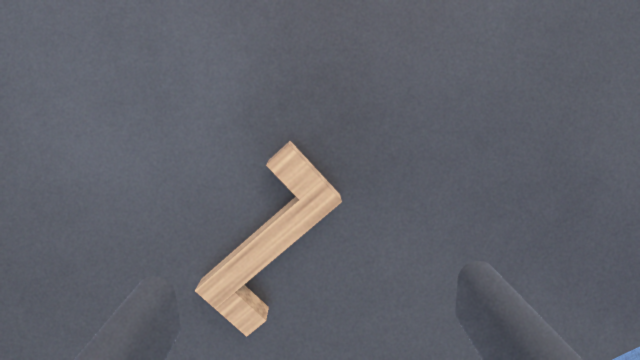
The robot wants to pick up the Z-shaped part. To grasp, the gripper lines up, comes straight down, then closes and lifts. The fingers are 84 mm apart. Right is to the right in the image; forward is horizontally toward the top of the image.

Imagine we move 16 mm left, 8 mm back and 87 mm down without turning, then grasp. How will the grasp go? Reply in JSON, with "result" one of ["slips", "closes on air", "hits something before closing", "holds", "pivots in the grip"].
{"result": "closes on air"}

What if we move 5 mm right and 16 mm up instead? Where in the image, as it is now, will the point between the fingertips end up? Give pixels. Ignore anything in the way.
(336, 337)

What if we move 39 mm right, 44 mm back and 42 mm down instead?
(403, 331)

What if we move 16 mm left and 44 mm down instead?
(278, 240)
